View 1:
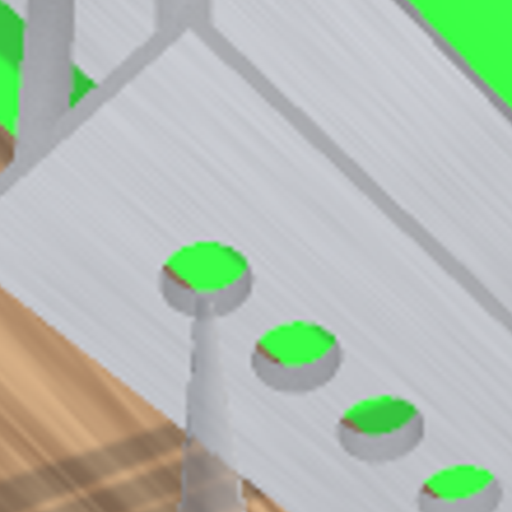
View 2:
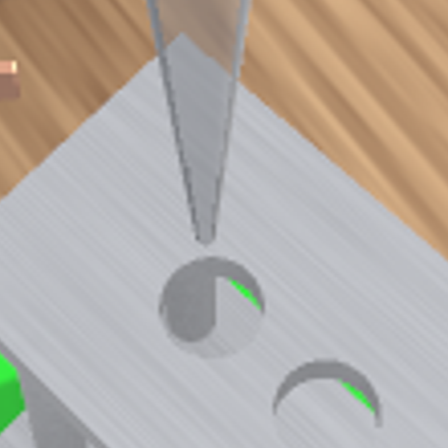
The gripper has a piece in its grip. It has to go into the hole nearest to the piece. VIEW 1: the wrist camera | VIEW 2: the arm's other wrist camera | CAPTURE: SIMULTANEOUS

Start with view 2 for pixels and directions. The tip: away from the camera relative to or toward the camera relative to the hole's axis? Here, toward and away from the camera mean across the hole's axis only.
Away
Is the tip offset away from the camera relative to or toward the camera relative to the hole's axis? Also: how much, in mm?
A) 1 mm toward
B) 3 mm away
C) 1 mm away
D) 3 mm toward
B
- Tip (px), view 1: (204, 305)
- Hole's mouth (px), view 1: (206, 281)
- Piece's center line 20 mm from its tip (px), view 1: (210, 459)
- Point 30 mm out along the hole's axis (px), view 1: (215, 508)
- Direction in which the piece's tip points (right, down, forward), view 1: [0.00, -0.73, 0.68]
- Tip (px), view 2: (205, 235)
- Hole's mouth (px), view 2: (212, 307)
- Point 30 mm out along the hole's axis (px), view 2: (208, 146)
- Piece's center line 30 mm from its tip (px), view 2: (200, 57)
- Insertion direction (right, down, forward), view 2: [0.01, 0.59, 0.81]
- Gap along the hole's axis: 7 mm
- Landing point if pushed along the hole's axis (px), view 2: (206, 272)
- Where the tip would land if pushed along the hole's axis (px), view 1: (202, 253)
